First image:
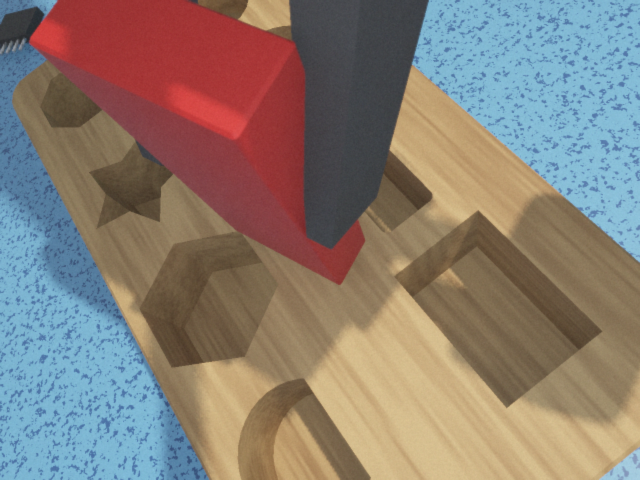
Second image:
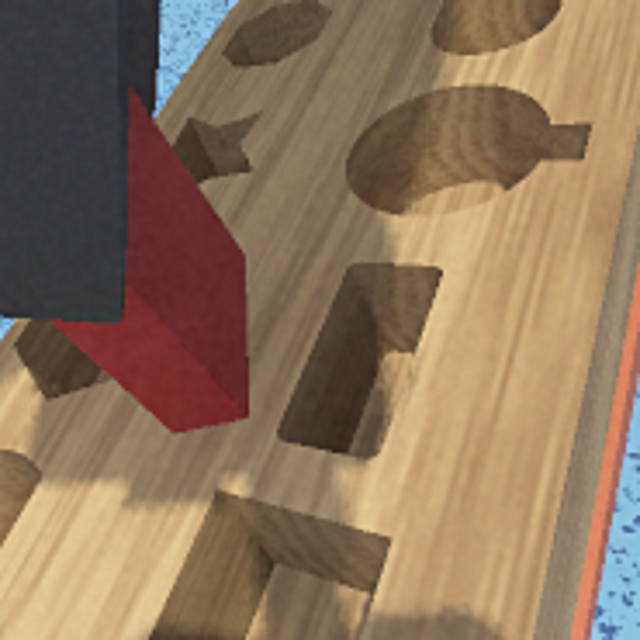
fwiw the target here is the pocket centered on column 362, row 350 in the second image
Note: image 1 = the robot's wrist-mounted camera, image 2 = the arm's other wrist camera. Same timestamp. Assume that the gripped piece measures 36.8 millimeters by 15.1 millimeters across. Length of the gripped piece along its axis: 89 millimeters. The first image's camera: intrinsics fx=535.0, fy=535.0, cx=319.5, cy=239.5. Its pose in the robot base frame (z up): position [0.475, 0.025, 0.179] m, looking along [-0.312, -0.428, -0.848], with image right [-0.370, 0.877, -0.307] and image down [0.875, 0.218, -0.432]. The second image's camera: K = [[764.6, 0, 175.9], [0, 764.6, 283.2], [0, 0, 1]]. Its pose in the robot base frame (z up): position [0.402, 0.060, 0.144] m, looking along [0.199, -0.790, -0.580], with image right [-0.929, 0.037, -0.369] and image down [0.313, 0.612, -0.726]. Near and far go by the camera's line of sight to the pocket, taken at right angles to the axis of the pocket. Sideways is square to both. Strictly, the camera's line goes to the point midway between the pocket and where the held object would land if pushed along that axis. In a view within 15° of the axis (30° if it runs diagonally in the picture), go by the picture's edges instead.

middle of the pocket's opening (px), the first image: (368, 170)
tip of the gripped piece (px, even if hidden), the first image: (298, 234)
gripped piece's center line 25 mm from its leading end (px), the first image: (276, 205)
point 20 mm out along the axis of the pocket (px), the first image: (355, 134)
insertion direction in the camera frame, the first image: [0.25, 0.36, 0.90]
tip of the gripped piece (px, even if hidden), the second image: (211, 340)
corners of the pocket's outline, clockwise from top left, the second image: (350, 261), (445, 266), (377, 462), (272, 439)
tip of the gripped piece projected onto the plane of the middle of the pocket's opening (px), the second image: (216, 347)
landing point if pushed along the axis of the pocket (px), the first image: (300, 237)

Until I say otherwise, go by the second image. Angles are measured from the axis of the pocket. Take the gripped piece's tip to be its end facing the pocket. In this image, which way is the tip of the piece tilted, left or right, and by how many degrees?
Right, 4 degrees

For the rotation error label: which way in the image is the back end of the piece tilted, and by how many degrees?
Left, 4°

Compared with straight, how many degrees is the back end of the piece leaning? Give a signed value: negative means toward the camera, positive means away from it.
-5°

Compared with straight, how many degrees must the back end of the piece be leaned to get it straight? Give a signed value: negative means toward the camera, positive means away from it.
+5°

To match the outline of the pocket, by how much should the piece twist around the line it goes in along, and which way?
Clockwise, 23°.

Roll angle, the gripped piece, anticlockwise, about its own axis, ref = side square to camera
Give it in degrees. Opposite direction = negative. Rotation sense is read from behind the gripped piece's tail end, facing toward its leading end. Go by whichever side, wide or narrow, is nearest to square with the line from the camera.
-33

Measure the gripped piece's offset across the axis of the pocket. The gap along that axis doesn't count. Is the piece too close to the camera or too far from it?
Too far

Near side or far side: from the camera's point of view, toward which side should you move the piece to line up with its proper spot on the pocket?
Near side

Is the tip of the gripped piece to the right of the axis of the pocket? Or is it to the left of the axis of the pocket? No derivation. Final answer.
left

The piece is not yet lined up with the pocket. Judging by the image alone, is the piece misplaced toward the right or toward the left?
Toward the left

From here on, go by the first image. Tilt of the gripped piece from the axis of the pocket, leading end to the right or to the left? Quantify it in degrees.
1° left

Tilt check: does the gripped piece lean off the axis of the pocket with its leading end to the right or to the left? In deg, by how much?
1° left
